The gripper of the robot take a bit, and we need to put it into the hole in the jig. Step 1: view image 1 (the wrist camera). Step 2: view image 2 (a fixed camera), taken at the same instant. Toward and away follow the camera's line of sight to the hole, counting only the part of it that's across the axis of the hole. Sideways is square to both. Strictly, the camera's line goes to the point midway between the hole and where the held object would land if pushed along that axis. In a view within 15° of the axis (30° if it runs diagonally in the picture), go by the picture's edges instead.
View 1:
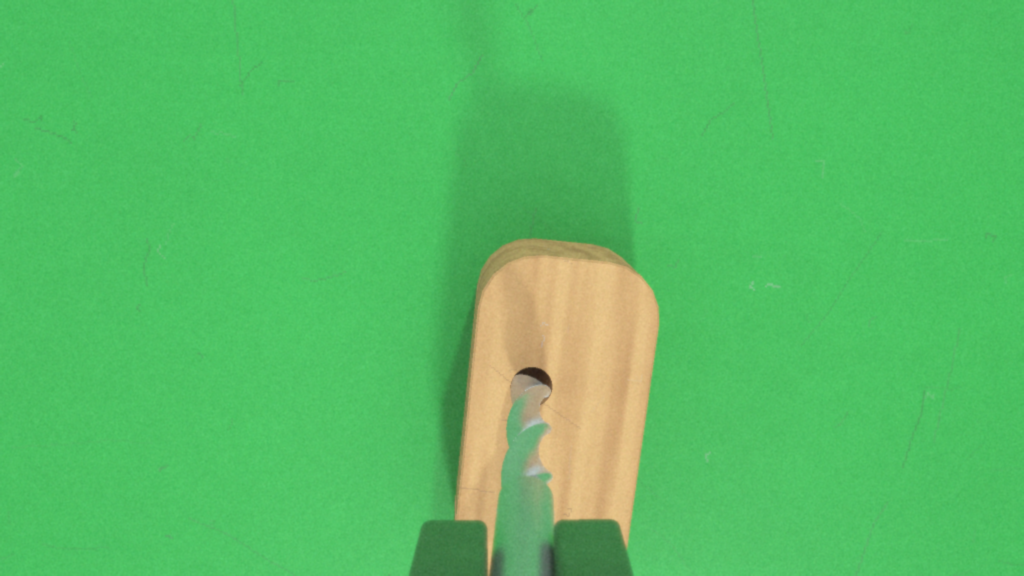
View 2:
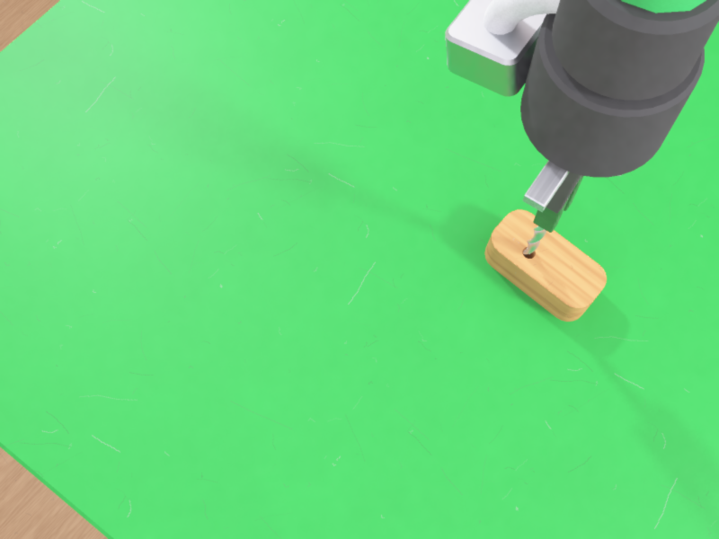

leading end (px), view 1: (530, 386)
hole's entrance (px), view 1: (531, 387)
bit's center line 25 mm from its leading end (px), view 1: (528, 437)
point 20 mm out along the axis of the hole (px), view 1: (539, 424)
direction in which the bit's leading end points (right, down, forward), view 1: [0.04, -0.21, 0.98]
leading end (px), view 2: (528, 251)
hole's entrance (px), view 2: (529, 252)
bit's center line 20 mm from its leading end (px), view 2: (535, 238)
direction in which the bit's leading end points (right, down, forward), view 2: [-0.02, 0.33, 0.95]
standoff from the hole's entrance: 0.002 m
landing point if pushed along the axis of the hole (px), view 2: (527, 252)
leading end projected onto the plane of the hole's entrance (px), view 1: (530, 383)
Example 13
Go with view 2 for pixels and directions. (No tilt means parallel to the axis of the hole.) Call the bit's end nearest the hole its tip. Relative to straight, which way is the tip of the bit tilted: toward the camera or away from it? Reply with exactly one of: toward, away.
away
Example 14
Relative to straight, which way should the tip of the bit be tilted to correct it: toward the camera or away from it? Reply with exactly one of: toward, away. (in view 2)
toward
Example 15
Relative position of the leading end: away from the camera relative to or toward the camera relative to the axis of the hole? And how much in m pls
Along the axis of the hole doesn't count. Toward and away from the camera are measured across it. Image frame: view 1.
0.001 m toward
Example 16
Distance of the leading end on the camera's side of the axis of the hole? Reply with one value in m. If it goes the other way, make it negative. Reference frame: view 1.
0.001
